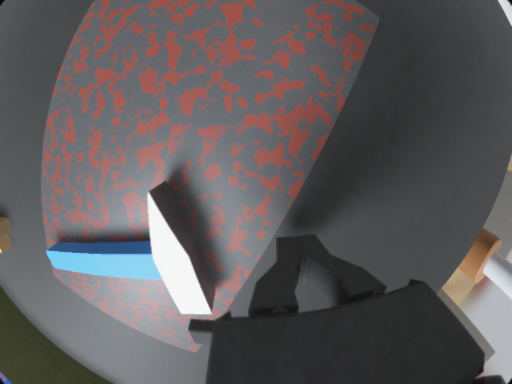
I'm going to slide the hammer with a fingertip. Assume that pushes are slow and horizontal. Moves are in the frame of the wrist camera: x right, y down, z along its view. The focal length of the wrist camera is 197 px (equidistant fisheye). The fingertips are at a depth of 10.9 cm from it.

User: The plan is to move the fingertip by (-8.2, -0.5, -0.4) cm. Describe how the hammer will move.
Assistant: It slides, and turns counterclockwise by about 35° (seen from above).
